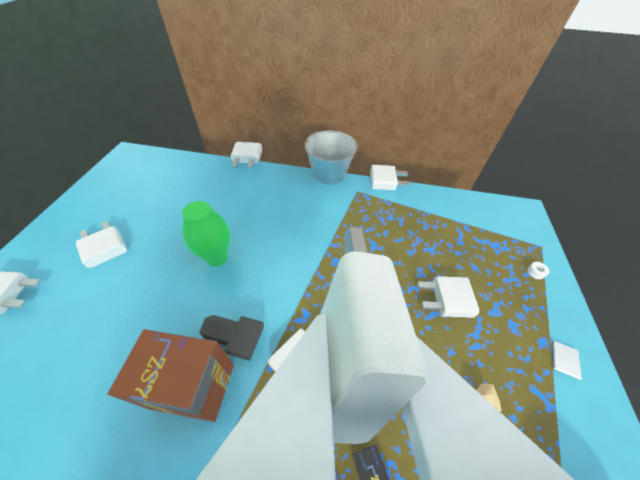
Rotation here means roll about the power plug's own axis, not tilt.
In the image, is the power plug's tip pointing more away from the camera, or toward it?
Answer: Away
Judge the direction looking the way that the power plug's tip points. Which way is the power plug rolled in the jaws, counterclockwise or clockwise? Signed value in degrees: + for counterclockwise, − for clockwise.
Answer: -11.8
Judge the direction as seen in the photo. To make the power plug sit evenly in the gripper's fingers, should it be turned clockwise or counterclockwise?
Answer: Counterclockwise
